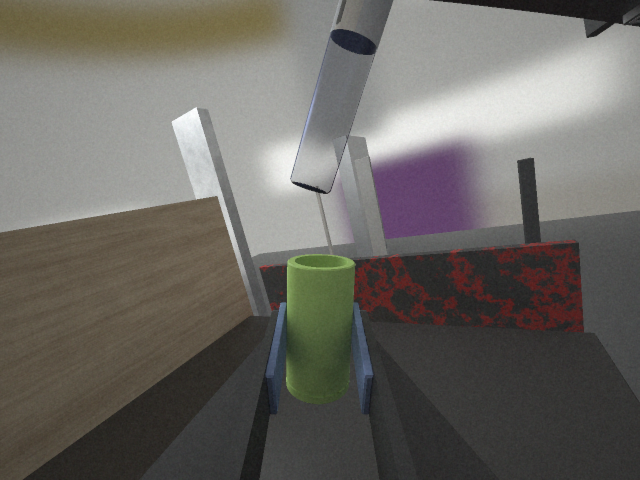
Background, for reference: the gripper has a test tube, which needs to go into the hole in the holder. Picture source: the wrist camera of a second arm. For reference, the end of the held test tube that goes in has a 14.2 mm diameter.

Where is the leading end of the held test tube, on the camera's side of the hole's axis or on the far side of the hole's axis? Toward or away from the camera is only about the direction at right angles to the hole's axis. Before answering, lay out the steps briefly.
Tip at (309,187), hole at (321,260)
Gap along the axis ≈ 23.2 mm
Pushed straight in, it lands at (308,255)
Its miss has a component of 5.0 px away from the camera
Scale that way ≈ 0.65 px/mm
Offset = 5.0 / 0.65 = 7.7 mm
Final answer: Far side

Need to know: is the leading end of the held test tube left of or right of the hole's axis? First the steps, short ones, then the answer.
Tip at (309,187), hole at (321,260)
Gap along the axis ≈ 23.2 mm
Pushed straight in, it lands at (308,255)
Its miss has a component of 13.1 px left
Scale that way ≈ 2.99 px/mm
Offset = 13.1 / 2.99 = 4.4 mm
Final answer: Left

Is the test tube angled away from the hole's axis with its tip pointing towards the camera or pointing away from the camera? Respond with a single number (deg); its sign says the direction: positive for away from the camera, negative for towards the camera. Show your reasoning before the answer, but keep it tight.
If it were straight, the test tube would be seen about 92° from end-on
It's seen about 83° from end-on
Its back end leans 92 - 83 = 9° towards the camera, so its tip points away from the camera
Final answer: +9

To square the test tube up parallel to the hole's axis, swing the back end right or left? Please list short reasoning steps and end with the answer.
Tip at (309,187)
50 mm back along its center line: (361,15)
If it were straight, that would be at (313,20)
The difference has a component of 46.7 px right
At about 3.42 px/mm, that's 46.7 / 3.42 = 13.7 mm
Its back end leans asin(13.7 / 50) = 16° that way, so its tip points left
Final answer: Left

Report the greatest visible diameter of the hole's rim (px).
53 px

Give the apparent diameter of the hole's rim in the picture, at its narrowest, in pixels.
12 px

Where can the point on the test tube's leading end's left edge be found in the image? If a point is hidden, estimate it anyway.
(291,181)

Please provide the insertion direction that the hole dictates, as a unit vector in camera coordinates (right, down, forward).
[-0.03, 0.99, 0.16]

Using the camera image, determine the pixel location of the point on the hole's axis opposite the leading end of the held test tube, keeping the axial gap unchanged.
(323,187)
